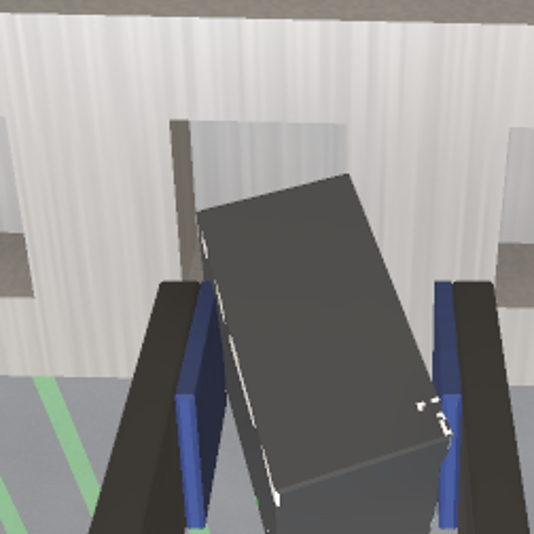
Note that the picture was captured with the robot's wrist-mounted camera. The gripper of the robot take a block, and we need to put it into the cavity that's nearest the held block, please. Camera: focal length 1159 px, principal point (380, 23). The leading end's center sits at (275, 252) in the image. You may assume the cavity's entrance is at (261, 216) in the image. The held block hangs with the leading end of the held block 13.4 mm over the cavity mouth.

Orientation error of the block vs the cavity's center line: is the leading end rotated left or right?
Left
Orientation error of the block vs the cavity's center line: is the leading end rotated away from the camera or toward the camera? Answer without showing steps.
Toward
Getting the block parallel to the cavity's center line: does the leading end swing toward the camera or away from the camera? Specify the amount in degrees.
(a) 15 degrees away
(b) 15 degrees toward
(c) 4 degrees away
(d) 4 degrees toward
a
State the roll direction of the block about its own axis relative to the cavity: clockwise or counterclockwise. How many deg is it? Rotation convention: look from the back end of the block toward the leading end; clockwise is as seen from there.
Counterclockwise, 1 degree
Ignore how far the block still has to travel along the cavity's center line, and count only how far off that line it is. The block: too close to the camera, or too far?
Too close
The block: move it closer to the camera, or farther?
Farther
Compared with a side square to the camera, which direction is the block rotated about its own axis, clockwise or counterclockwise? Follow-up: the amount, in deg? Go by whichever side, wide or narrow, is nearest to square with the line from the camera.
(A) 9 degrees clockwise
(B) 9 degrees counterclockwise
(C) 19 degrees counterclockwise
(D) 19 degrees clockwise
A
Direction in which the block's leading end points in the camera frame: [-0.33, -0.70, 0.63]
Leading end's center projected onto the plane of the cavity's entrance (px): (283, 184)
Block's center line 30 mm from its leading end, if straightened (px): (250, 452)
